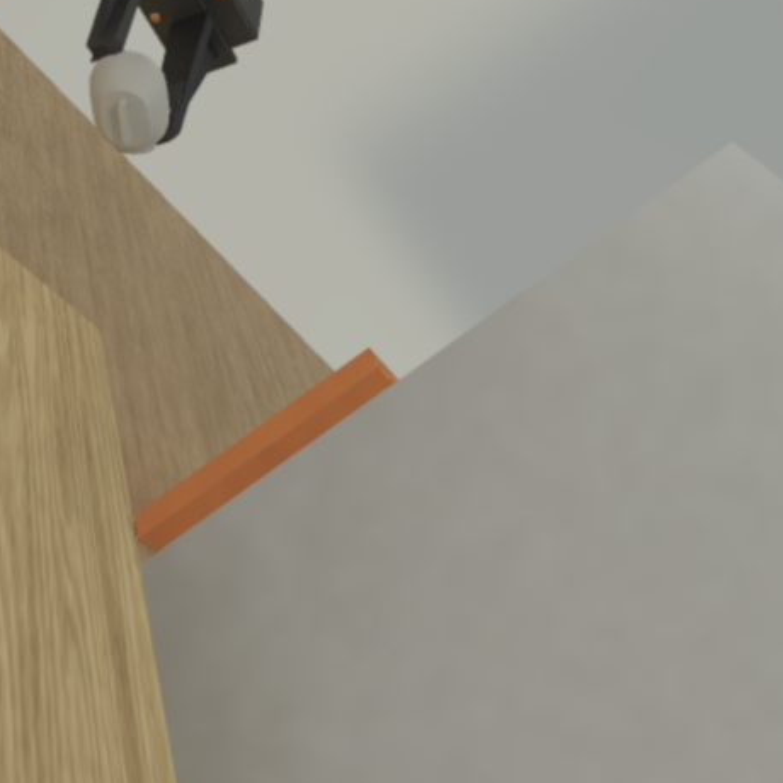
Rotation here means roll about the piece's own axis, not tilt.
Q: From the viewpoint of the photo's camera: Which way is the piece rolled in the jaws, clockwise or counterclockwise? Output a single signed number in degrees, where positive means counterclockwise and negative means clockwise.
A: -26
